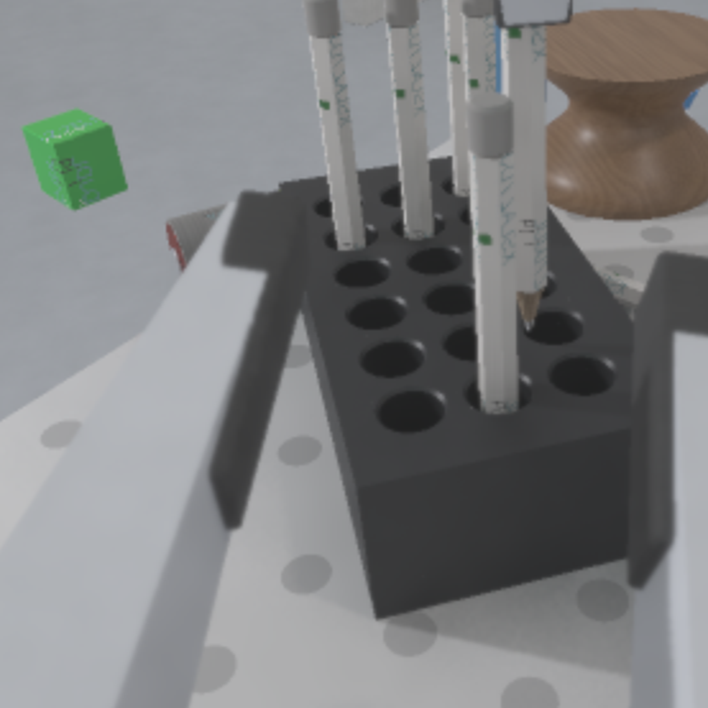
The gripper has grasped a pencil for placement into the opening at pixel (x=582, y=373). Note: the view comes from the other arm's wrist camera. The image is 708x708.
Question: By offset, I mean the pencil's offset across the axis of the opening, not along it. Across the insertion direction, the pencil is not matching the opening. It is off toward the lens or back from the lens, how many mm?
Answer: Back from the lens, 13.0 mm.
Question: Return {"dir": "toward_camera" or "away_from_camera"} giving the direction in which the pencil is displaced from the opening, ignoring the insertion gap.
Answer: {"dir": "away_from_camera"}
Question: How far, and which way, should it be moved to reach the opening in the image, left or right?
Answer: 14.2 mm right
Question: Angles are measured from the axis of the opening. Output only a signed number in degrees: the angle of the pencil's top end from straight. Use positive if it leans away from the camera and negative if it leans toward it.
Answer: -3
